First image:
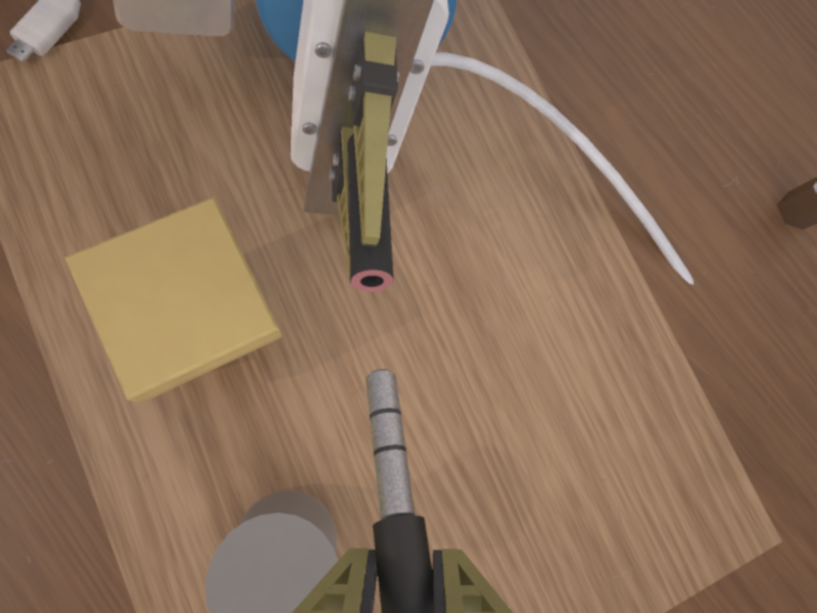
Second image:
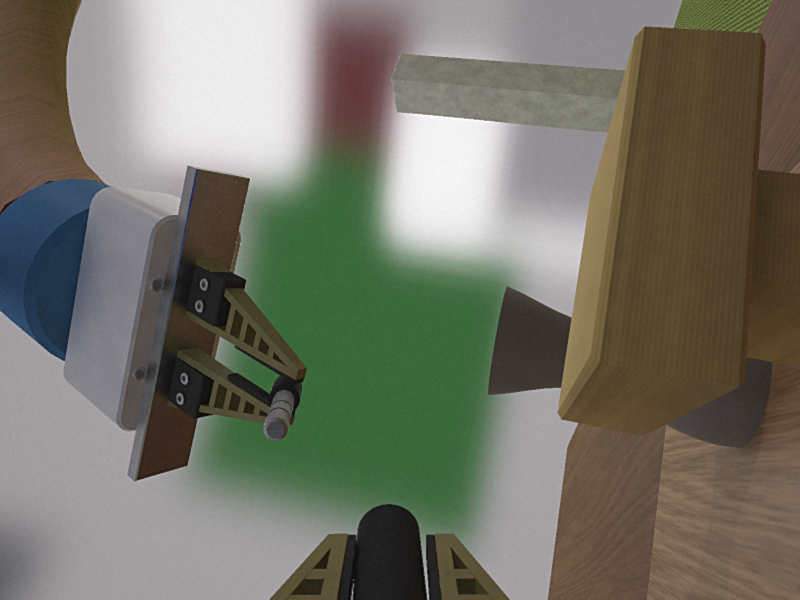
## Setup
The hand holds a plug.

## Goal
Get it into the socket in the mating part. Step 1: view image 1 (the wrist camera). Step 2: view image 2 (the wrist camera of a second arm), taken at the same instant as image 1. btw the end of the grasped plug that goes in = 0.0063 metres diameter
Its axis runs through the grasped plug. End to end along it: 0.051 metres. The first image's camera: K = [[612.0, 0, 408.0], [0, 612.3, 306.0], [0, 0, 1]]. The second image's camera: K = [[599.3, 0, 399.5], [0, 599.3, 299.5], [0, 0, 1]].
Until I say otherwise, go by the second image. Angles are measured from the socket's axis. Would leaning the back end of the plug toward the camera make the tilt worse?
No

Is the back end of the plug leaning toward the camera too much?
No

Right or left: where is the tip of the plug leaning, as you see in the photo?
right

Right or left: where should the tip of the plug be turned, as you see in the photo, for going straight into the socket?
left

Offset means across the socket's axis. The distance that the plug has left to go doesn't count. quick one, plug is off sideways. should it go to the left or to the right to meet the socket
to the right

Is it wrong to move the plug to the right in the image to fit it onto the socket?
No

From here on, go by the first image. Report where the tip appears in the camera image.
[380, 373]

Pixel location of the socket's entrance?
[372, 281]

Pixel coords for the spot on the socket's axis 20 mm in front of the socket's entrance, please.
[374, 346]

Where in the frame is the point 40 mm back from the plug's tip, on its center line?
[406, 581]

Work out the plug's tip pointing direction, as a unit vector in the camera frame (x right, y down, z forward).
[-0.14, -0.84, 0.52]

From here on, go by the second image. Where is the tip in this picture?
[275, 430]

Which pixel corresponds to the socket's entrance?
[388, 531]

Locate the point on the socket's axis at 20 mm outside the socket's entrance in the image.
[387, 484]

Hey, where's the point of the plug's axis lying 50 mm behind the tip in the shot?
[288, 383]

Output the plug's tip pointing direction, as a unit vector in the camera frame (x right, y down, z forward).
[0.11, 0.11, -0.99]

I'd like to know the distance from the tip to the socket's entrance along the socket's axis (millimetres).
39.8 mm

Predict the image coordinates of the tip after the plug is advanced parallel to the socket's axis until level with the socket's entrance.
[239, 506]

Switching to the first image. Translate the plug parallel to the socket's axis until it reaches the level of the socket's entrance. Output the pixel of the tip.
[373, 217]

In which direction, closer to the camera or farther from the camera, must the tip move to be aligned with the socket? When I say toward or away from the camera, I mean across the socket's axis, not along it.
Farther

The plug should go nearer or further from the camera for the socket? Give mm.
Further, 29.5 mm.
